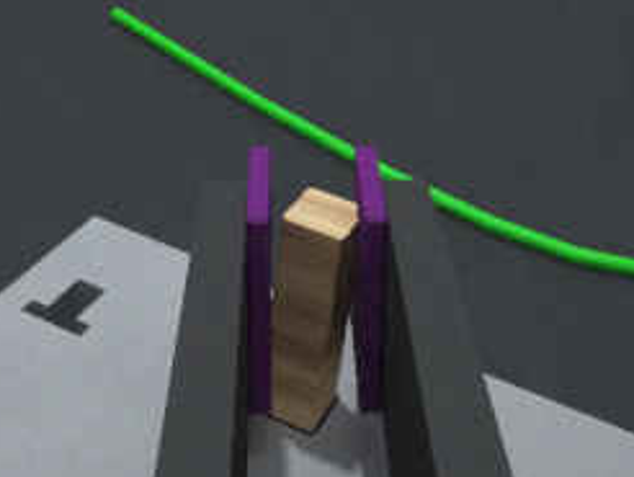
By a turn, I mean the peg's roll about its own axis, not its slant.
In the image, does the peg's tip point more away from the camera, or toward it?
away
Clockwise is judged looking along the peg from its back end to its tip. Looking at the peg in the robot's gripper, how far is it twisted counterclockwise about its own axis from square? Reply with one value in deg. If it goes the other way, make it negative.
-27
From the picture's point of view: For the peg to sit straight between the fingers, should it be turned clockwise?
no
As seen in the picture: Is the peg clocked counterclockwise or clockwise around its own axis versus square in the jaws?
clockwise
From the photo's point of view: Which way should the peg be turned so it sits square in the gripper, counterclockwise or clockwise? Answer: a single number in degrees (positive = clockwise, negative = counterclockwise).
-27
